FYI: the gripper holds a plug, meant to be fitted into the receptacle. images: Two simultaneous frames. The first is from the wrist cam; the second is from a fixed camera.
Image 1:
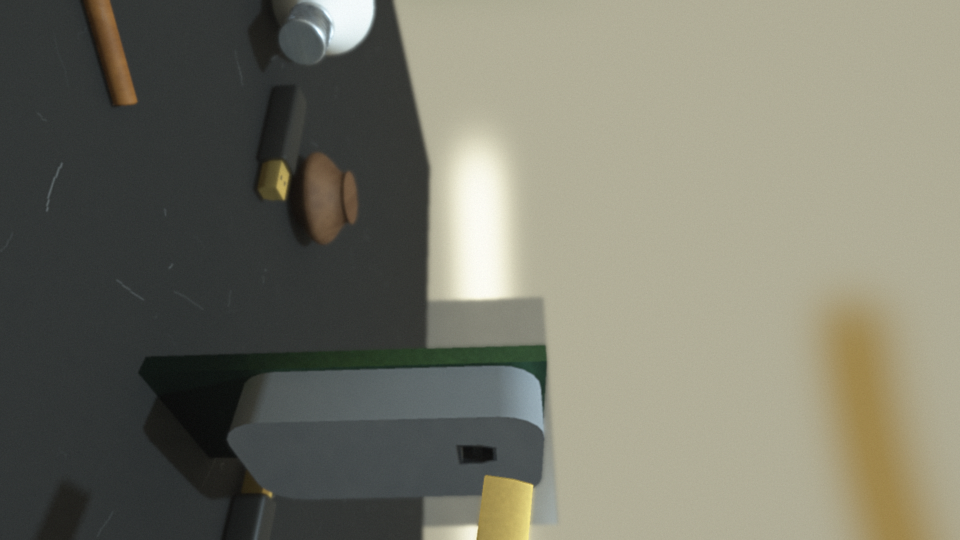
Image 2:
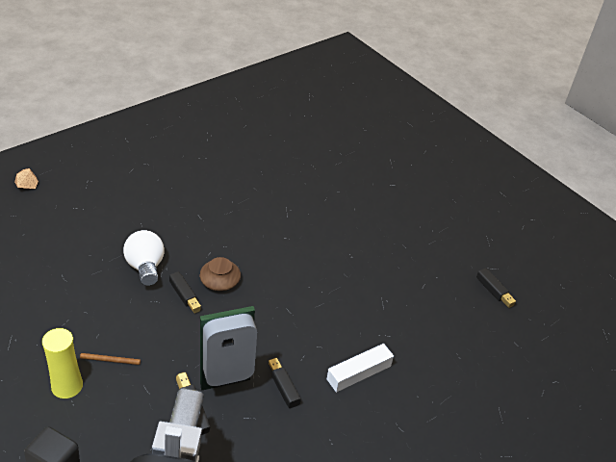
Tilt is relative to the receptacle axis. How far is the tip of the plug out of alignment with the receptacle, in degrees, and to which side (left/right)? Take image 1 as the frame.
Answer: 8 degrees, right
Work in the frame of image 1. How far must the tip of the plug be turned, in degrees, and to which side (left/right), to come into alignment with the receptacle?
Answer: 8 degrees, left
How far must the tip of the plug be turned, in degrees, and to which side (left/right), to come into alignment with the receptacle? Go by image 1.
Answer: 8 degrees, left
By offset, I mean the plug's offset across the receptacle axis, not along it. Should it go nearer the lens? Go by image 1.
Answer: No
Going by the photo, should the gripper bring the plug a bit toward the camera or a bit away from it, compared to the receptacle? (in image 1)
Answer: A bit away from the camera, 43 mm.
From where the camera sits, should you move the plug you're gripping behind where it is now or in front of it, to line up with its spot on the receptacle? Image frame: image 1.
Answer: Behind
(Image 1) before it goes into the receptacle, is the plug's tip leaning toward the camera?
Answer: yes
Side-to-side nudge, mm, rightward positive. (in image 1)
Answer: -6 mm
